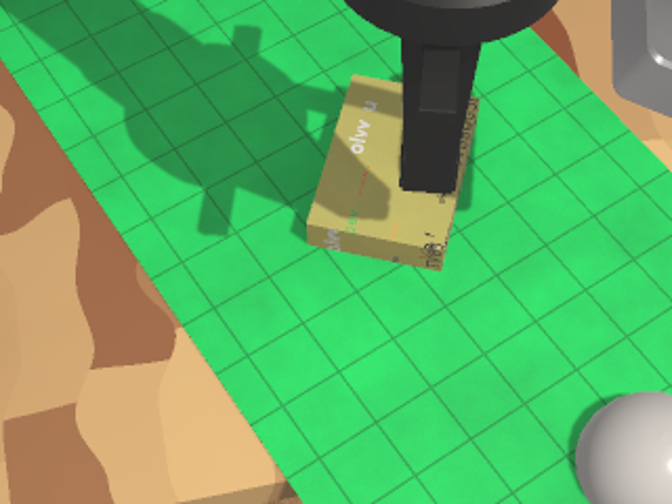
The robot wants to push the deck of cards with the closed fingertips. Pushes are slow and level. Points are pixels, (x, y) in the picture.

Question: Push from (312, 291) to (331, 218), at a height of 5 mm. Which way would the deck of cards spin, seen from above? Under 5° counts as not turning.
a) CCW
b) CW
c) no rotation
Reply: b
